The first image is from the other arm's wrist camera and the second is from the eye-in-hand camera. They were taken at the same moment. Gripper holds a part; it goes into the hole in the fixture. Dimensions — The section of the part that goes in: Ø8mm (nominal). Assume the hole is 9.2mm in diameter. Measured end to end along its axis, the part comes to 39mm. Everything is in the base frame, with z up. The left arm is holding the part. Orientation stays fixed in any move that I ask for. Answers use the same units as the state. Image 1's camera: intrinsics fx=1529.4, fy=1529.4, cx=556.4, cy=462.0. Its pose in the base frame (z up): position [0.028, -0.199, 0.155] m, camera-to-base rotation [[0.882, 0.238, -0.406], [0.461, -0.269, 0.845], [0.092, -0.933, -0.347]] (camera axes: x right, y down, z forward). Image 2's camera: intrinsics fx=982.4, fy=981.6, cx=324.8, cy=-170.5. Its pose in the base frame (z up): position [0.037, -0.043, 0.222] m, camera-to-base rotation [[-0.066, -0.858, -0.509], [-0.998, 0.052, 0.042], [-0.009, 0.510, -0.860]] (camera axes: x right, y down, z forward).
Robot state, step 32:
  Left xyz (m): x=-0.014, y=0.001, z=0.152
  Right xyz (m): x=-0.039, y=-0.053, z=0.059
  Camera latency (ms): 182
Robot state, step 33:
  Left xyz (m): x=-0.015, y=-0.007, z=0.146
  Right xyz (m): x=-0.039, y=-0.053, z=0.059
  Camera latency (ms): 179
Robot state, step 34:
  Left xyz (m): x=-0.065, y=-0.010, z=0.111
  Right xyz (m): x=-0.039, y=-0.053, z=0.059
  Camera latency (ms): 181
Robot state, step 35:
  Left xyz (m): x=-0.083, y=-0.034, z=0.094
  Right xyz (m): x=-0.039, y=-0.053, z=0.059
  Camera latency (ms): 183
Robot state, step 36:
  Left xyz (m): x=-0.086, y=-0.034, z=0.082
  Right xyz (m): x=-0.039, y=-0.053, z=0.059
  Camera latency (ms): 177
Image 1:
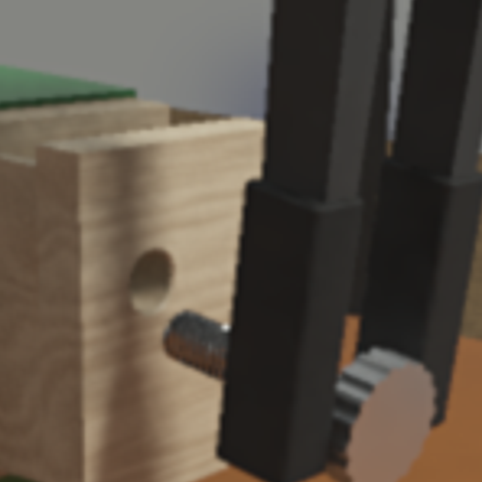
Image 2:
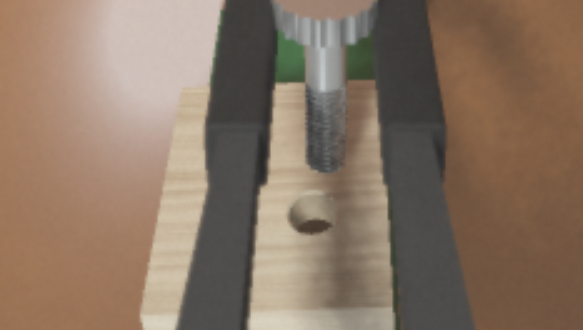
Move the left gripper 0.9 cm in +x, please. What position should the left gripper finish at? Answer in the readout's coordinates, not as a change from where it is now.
x=-0.077, y=-0.034, z=0.082
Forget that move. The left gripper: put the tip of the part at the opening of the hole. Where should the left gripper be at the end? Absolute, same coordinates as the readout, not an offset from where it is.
x=-0.094, y=-0.031, z=0.088
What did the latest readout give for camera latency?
177 ms
